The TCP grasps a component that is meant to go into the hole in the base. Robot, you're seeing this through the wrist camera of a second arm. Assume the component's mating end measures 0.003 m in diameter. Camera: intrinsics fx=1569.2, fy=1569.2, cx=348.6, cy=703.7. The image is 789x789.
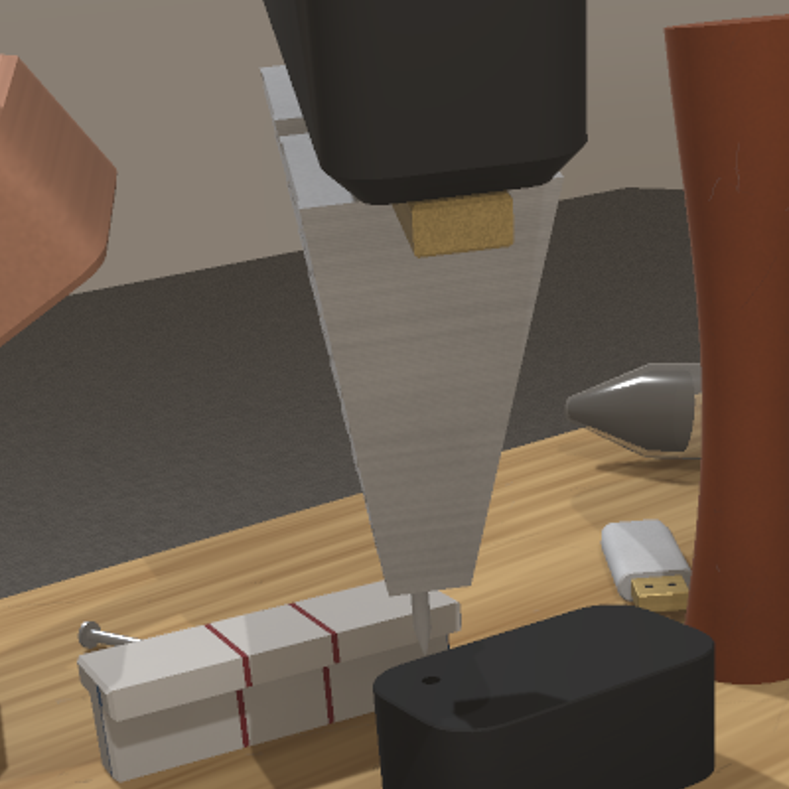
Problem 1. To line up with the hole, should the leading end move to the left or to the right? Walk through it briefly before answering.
Leading end at (425, 654), hole at (430, 680)
Gap along the axis ≈ 8.3 mm
Pushed straight in, it lands at (428, 698)
Its miss has a component of 3.8 px to the left
Scale that way ≈ 5.69 px/mm
Offset = 3.8 / 5.69 = 0.7 mm
So: right

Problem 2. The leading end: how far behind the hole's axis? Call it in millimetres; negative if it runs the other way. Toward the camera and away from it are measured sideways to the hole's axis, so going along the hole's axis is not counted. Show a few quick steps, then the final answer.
Leading end at (425, 654), hole at (430, 680)
Gap along the axis ≈ 8.3 mm
Pushed straight in, it lands at (428, 698)
Its miss has a component of 18.1 px toward the viewer
Scale that way ≈ 2.26 px/mm
Offset = 18.1 / 2.26 = 8.0 mm
So: -8.0

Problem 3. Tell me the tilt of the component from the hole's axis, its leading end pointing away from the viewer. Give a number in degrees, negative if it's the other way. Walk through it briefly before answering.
If it were straight, the component would be seen about 68° from end-on
It's seen about 84° from end-on
Its top leans 84 - 68 = 16° away from the viewer, so its leading end points toward the viewer
So: -16
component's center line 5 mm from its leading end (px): (422, 625)
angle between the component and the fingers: 27°
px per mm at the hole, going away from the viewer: 2.2
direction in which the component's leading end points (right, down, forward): [0.10, 0.99, 0.13]
